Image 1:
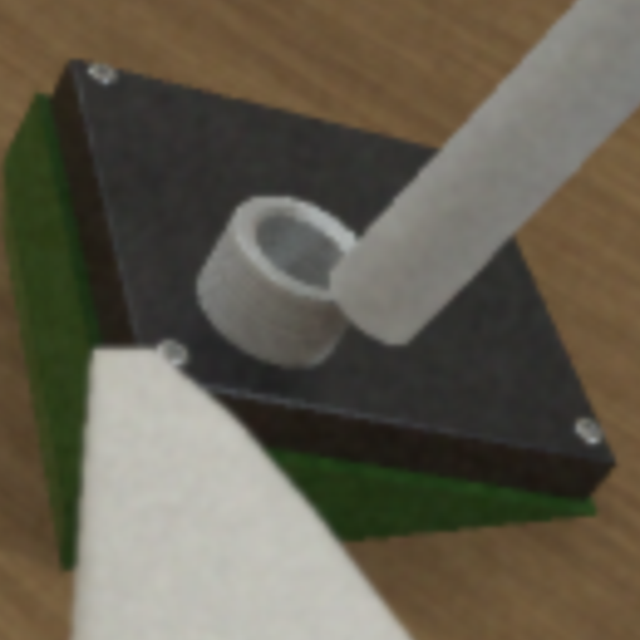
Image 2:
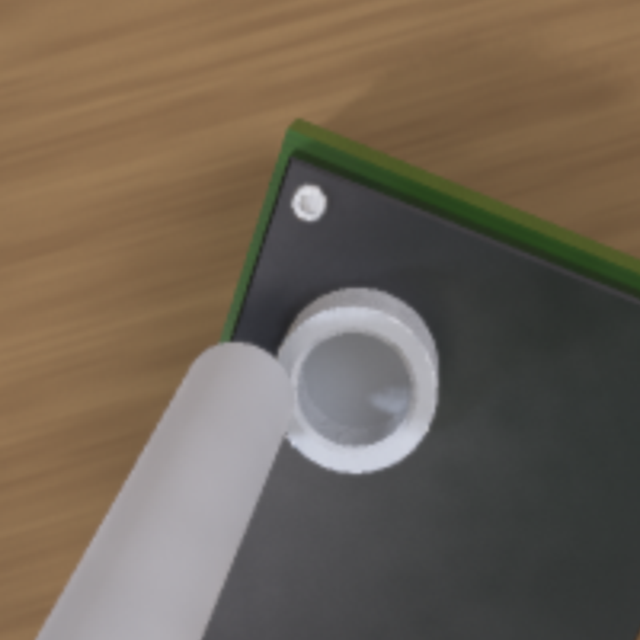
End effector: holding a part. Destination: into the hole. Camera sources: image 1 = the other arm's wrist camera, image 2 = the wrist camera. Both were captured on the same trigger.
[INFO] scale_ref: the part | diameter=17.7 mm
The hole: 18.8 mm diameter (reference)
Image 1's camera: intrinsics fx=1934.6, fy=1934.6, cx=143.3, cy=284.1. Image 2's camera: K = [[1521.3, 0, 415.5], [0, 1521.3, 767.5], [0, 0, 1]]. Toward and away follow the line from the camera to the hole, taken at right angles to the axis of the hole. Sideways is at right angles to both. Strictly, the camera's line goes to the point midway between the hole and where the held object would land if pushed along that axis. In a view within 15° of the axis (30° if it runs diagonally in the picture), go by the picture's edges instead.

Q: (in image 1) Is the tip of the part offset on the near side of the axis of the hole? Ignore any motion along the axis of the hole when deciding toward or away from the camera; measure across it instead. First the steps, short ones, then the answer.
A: Image 1: tip at [371, 304], hole at [306, 247]
Image 2: tip at [240, 395], hole at [353, 392]
Let g be the gap along the axis, d the offset away from image 1's camera, and s the offset to the right in image 1
s ≈ 14.7 mm
In image 1 it looks -2.4 mm out along the axis: 0.84 g + 0.54 d - 0.01 s = -2.4
In image 2 it looks -17.5 mm across the axis (right is positive): 0.77 d - 0.64 s = -17.5
Solving: g = 4.1 mm, d = -10.5 mm
=> yes

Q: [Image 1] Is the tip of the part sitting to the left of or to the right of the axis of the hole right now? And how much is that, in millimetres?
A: right, 14.7 mm

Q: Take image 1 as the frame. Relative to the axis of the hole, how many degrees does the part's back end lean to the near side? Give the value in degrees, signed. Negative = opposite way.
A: -5

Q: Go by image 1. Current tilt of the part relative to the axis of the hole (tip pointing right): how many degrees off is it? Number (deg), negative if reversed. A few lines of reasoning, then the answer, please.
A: Tip at [371, 304]
50 mm back along its center line: [567, 96]
If it were straight, that would be at [522, 77]
The difference has a component of 48.7 px right
At about 6.52 px/mm, that's 48.7 / 6.52 = 7.5 mm
Its back end leans asin(7.5 / 50) = 9° that way, so its tip points left
=> -9
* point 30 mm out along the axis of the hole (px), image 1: [386, 118]
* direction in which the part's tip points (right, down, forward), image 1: [-0.55, 0.65, 0.52]
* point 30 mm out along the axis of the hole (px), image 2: [340, 443]
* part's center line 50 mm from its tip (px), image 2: [167, 544]
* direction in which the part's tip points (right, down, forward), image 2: [0.10, -0.60, 0.79]
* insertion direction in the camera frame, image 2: [0.03, -0.47, 0.88]
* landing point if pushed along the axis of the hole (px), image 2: [243, 389]
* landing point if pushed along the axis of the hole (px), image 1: [359, 321]
